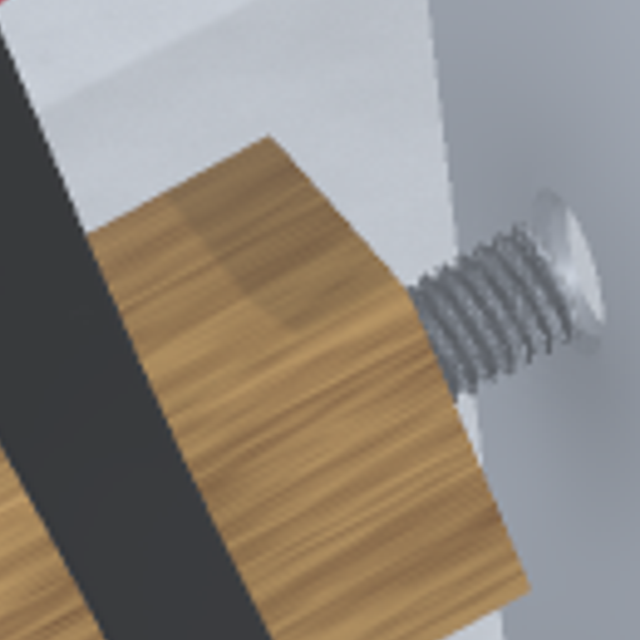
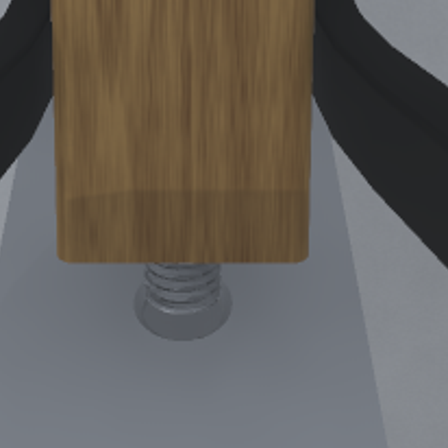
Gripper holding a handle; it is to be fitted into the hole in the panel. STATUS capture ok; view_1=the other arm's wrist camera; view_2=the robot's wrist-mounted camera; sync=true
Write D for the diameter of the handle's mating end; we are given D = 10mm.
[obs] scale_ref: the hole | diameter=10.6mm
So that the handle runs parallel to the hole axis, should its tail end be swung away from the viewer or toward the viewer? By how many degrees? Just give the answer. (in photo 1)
Toward, 7°
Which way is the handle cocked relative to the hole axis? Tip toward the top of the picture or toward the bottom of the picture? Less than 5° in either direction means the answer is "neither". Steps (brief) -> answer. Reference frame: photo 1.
Tip at (551, 278)
30 mm back along its center line: (200, 470)
If it were straight, that would be at (175, 393)
The difference has a component of 81.4 px toward the bottom of the picture
At about 13.76 px/mm, that's 81.4 / 13.76 = 5.9 mm
Its tail end leans asin(5.9 / 30) = 11° that way, so its tip points toward the top of the picture
Answer: Up
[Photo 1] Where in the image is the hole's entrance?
(566, 273)
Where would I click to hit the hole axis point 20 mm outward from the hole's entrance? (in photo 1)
(318, 348)
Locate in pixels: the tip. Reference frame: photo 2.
(182, 294)
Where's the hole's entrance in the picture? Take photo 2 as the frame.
(182, 302)
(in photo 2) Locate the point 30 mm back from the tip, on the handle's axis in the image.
(182, 77)
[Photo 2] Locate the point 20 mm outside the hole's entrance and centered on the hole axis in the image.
(181, 181)
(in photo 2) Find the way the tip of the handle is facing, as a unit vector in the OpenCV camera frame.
[0.00, 0.97, 0.25]
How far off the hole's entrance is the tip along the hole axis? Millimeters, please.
1.2 mm
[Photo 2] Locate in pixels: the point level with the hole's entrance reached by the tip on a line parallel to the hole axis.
(182, 301)
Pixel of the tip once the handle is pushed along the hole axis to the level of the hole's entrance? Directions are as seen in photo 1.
(566, 274)
